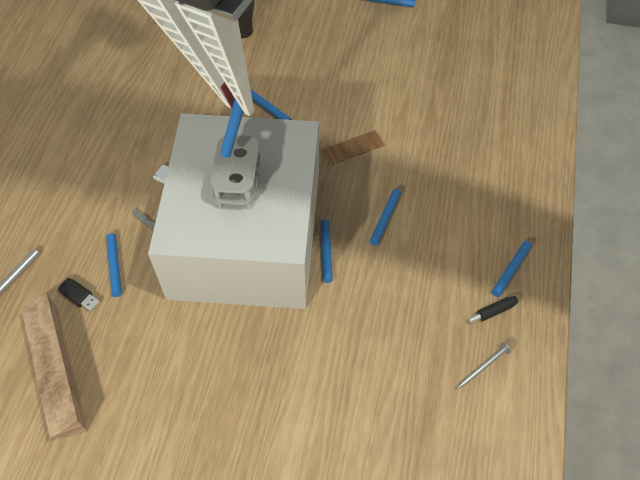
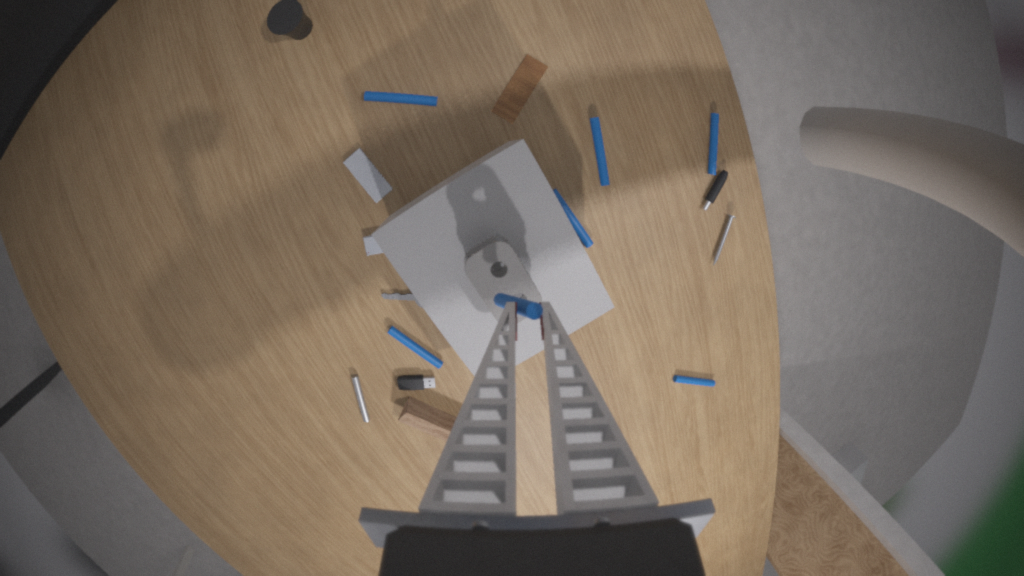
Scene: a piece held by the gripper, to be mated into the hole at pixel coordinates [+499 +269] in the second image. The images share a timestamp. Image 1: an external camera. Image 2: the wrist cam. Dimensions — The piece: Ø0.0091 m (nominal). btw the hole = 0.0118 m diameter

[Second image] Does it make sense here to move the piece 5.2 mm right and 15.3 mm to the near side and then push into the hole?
No. Tilt the piece's back end 14° left and 12° to the far side, pivoting on its tip. Then make that move, and slide it straight in.
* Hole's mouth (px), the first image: [240, 152]
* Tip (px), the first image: [225, 153]
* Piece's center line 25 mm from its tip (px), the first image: [231, 131]
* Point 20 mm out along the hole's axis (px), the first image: [237, 136]
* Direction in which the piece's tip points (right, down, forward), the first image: [-0.29, 0.60, 0.75]
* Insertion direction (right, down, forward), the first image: [0.00, 0.53, 0.85]
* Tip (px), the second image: [500, 299]
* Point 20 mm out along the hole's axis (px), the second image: [502, 278]
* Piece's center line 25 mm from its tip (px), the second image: [511, 303]
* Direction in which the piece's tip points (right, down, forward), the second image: [-0.31, -0.07, 0.95]
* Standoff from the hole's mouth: 14.0 mm
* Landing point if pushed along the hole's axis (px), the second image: [498, 292]
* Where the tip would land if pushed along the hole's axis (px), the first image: [227, 164]
